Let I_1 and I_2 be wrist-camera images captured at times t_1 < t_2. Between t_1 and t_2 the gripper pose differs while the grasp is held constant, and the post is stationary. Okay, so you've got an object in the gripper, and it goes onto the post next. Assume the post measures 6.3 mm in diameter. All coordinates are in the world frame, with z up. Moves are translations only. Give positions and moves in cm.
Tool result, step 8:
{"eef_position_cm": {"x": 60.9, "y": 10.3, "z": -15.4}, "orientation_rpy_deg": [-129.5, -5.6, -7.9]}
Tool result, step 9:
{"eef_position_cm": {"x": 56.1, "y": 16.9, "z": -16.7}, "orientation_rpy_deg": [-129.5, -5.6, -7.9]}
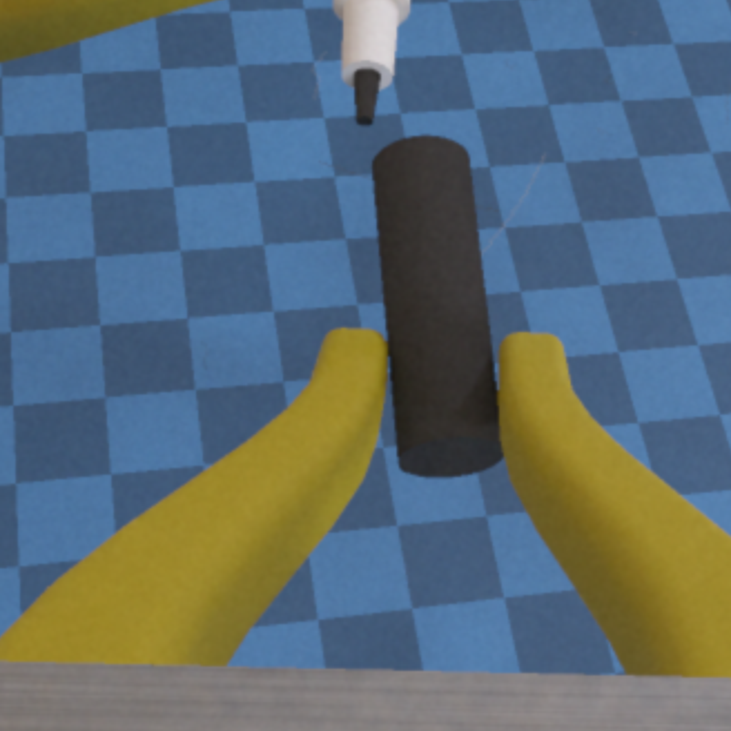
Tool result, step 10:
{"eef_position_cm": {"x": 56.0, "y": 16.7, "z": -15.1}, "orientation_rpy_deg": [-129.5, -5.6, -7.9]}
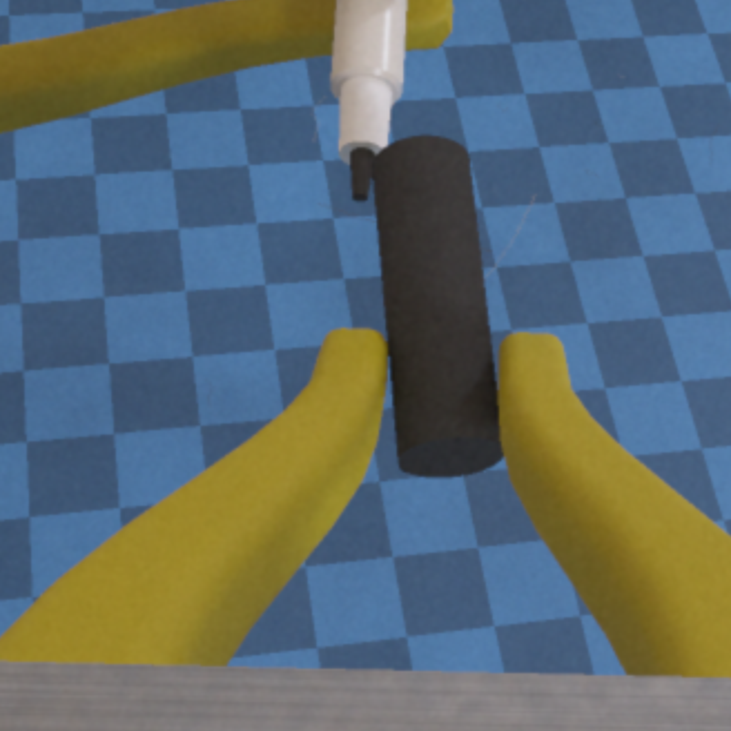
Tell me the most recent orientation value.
[-129.5, -5.6, -7.9]
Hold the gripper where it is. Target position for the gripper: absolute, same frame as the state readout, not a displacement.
{"x": 56.0, "y": 16.7, "z": -15.1}
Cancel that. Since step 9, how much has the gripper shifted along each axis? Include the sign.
{"x": -0.1, "y": -0.2, "z": 1.6}
